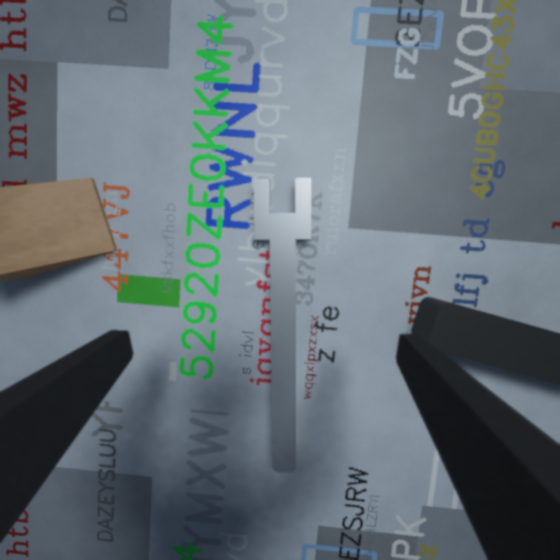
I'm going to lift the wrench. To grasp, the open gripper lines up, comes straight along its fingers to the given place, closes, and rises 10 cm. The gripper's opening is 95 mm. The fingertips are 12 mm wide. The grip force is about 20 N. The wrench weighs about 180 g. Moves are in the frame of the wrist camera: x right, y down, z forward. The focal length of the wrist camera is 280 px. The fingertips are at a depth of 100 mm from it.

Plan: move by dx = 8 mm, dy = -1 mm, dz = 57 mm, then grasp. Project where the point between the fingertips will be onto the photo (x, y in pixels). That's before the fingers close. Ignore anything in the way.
[282, 318]

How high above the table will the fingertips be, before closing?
10 mm

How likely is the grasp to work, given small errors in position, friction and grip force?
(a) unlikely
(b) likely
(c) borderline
c

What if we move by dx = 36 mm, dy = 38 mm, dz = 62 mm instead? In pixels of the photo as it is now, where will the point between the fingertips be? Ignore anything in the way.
[330, 384]

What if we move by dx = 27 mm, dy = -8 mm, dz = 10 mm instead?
[333, 319]

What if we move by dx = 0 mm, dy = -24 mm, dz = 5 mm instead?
[262, 275]

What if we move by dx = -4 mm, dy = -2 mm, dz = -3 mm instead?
[248, 340]

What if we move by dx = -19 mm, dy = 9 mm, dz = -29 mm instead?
[179, 408]
